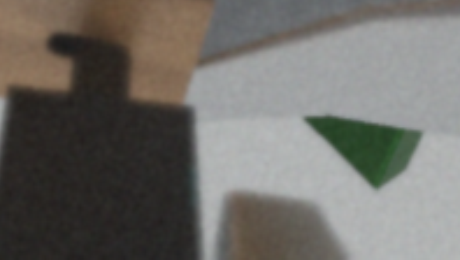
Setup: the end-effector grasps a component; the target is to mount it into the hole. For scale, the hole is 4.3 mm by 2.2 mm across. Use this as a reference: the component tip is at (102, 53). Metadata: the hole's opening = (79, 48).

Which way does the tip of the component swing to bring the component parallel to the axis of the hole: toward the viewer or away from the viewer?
Toward
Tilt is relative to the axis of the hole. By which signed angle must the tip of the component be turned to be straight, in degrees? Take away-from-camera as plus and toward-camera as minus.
-17°
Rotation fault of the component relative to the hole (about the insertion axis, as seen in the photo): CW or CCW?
CCW
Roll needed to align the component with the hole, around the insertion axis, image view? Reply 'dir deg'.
cw 5
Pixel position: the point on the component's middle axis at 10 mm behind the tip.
(96, 150)
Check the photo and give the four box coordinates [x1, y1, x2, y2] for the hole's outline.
[46, 33, 113, 63]
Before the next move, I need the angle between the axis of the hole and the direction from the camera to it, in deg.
48°
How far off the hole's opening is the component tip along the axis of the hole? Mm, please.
0.4 mm
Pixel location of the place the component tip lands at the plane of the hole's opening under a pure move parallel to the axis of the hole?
(102, 48)
